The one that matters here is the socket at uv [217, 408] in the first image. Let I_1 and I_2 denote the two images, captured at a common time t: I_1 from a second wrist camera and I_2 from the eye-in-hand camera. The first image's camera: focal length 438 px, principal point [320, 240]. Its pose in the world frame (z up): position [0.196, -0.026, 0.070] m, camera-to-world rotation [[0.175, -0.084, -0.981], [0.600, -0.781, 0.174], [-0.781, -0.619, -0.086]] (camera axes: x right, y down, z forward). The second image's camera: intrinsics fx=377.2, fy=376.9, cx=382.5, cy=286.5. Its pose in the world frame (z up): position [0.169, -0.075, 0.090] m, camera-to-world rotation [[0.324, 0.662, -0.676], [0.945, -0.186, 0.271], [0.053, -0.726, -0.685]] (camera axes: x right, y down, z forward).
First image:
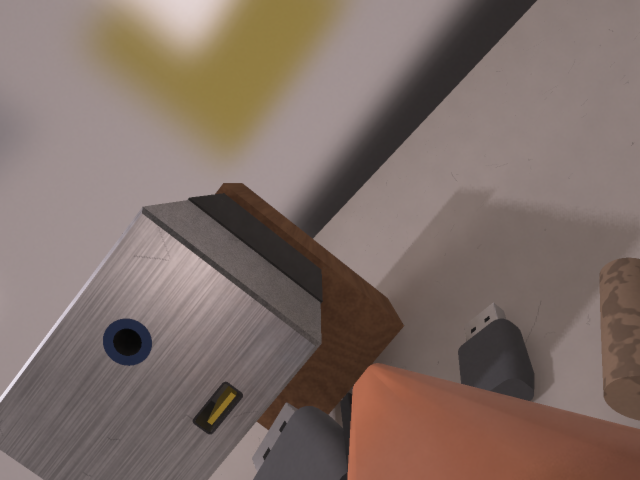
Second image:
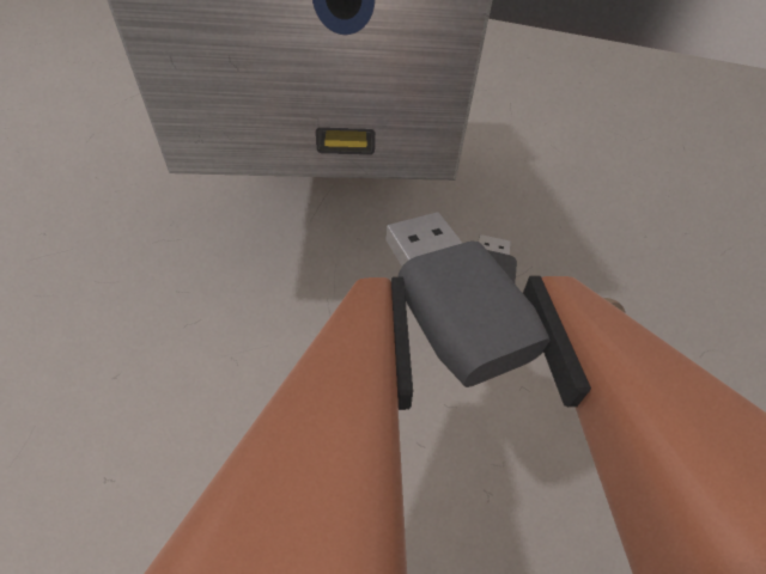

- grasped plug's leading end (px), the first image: [278, 435]
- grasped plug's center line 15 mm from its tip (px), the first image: [298, 467]
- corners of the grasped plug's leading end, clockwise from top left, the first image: [285, 401], [304, 412], [270, 469], [250, 458]
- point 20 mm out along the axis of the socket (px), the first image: [194, 461]
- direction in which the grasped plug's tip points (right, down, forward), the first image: [-0.31, 0.08, 0.95]
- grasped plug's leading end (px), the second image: [412, 225]
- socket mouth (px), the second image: [345, 141]
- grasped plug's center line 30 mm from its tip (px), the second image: [490, 339]
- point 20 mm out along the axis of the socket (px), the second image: [343, 184]
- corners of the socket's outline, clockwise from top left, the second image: [317, 129], [373, 131], [372, 152], [319, 150]
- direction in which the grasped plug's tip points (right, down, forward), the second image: [-0.39, -0.72, 0.57]
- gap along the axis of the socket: 19.6 mm
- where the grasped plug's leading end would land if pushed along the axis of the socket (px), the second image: [403, 180]
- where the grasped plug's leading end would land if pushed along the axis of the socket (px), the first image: [285, 387]
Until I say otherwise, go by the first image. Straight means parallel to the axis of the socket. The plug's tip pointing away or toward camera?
away
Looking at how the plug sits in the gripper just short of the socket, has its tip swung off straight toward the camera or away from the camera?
Its tip has swung 17° away from the camera.
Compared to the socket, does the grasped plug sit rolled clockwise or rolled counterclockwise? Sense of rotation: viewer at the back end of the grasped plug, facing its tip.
counterclockwise
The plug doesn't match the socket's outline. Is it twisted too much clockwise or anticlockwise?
anticlockwise
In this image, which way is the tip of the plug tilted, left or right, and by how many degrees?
Left, 13 degrees
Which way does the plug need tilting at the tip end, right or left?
Right
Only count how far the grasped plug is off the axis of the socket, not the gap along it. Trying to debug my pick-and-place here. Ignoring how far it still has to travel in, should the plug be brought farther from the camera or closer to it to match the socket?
Farther
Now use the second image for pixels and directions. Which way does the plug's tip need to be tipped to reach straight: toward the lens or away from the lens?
Away from the lens, by 9°.
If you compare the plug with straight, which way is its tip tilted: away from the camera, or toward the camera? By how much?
Toward the camera, 9 degrees
